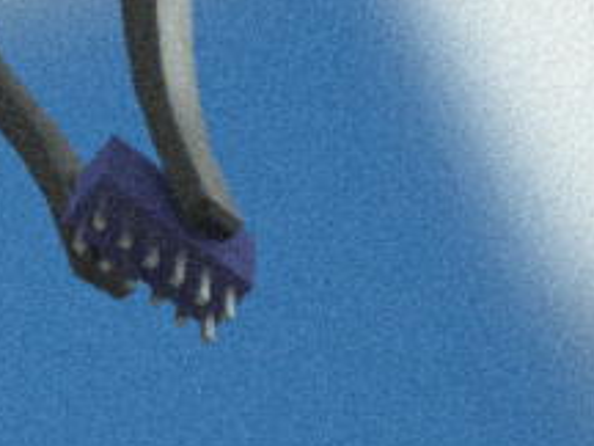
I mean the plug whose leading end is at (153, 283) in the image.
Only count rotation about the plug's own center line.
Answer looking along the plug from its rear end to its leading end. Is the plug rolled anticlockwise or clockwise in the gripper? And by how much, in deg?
clockwise, 18°

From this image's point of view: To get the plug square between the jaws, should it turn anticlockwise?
no

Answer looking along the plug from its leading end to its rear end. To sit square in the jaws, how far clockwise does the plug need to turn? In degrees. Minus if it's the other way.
18

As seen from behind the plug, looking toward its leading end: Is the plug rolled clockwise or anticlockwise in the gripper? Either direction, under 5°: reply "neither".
clockwise
